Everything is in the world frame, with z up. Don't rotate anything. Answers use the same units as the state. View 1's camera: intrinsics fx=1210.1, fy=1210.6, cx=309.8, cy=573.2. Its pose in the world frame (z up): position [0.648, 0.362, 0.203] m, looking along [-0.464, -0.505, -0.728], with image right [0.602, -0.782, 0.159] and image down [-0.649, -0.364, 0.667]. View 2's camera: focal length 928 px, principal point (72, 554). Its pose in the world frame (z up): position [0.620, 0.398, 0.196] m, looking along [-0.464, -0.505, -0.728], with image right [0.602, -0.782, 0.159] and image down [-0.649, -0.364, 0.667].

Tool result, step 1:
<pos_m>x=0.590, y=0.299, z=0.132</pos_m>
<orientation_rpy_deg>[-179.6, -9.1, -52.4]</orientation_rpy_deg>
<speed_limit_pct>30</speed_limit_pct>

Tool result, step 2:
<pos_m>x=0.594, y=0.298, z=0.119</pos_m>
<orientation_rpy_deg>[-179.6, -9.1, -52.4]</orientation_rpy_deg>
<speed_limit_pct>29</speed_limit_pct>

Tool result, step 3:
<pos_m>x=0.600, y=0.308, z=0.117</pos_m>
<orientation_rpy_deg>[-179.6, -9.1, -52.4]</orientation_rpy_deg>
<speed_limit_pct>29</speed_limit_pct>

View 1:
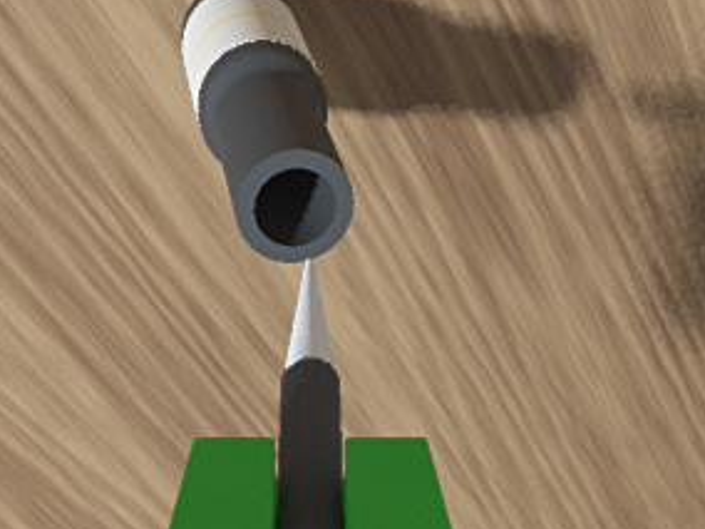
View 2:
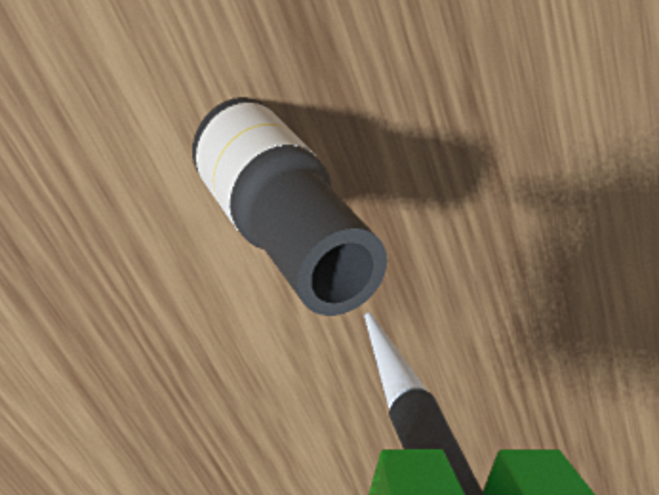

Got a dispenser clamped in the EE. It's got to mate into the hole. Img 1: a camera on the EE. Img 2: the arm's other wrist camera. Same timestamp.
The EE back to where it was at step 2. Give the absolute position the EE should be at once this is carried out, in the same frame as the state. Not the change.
x=0.594, y=0.298, z=0.119
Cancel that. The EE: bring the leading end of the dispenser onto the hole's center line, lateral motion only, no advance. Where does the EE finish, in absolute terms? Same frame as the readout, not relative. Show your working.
Now at x=0.600, y=0.308, z=0.117
Move by x=0.001, y=0.001, z=0.000
x: 0.600 + 0.001 = 0.601
y: 0.308 + 0.001 = 0.309
z: 0.117 + 0.000 = 0.117
Answer: x=0.601, y=0.309, z=0.117
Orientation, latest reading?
[-179.6, -9.1, -52.4]
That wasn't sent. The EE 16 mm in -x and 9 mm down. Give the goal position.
x=0.584, y=0.308, z=0.108
